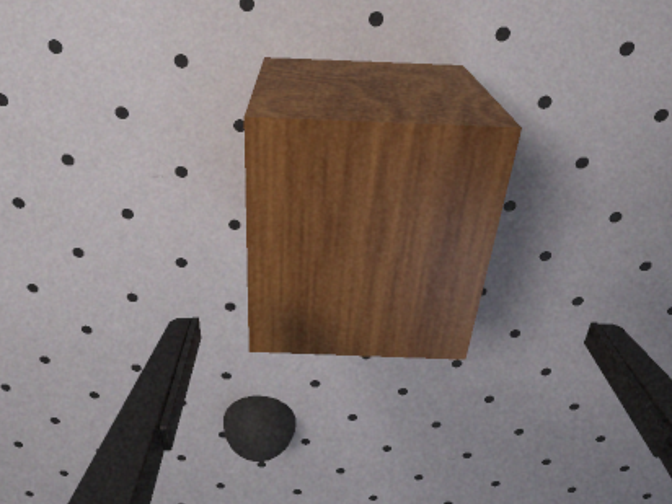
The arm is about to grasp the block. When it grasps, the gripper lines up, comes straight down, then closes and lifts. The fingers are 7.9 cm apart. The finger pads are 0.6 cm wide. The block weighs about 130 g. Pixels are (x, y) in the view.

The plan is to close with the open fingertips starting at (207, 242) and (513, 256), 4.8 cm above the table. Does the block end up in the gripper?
Yes
